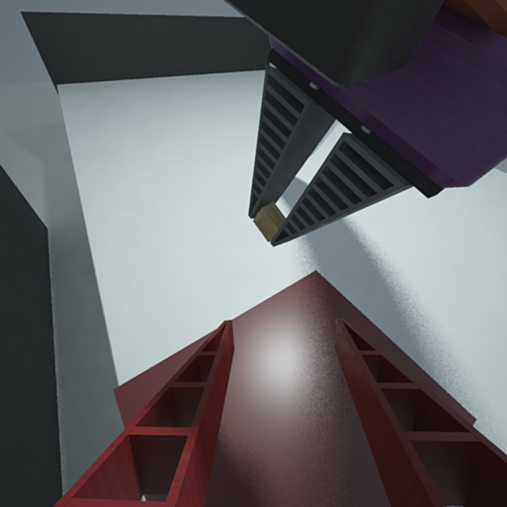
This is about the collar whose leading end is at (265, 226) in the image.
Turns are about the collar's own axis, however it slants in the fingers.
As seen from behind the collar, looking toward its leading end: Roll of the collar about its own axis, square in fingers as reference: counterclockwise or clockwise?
Counterclockwise
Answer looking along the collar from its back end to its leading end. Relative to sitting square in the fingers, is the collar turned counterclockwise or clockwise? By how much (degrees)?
13° counterclockwise
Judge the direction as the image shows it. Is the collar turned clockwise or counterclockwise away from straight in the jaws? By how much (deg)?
13° clockwise
